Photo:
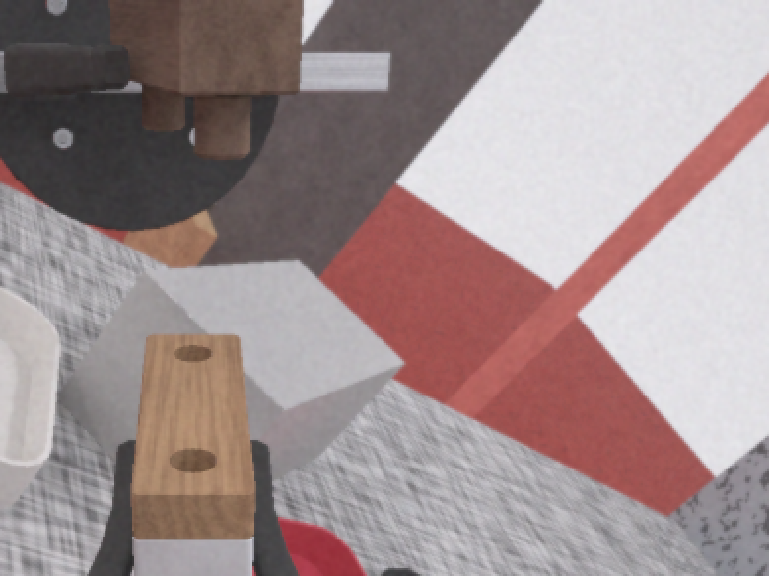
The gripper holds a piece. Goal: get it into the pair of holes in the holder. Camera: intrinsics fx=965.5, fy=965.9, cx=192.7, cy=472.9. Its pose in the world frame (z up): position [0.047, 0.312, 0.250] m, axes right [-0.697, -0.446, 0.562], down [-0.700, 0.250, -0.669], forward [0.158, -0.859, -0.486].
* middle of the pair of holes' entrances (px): [193, 401]
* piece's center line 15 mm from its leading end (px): [189, 27]
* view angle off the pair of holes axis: 62 degrees
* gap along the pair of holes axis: 46.6 mm
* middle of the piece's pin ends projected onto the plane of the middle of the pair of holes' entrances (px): [189, 423]

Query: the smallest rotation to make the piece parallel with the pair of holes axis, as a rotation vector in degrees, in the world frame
[-5, -3, 4]

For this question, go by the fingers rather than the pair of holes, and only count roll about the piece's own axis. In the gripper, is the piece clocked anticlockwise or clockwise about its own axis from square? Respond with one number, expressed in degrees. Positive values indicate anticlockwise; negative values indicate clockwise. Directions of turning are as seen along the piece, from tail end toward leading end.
+5

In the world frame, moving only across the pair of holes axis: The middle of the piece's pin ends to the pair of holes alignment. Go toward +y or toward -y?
-y

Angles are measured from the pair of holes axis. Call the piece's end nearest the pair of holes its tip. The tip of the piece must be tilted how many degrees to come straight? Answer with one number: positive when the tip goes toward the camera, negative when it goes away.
-7°

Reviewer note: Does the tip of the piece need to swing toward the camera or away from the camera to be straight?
The tip needs to swing 7° away from the camera.

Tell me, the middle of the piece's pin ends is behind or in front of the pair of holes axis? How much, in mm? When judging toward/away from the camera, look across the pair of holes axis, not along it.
in front, 8.2 mm

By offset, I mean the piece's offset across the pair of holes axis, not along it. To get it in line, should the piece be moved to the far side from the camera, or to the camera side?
To the far side from the camera, 8.2 mm.

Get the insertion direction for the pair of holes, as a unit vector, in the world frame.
[-0.51, -0.24, -0.83]

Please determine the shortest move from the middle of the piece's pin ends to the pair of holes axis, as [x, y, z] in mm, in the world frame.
[3.7, -7.3, -0.2]

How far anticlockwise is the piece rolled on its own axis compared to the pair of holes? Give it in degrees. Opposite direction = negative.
+12

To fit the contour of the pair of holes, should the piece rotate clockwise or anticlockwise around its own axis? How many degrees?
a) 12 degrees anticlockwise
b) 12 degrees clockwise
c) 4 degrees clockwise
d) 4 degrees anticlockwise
b
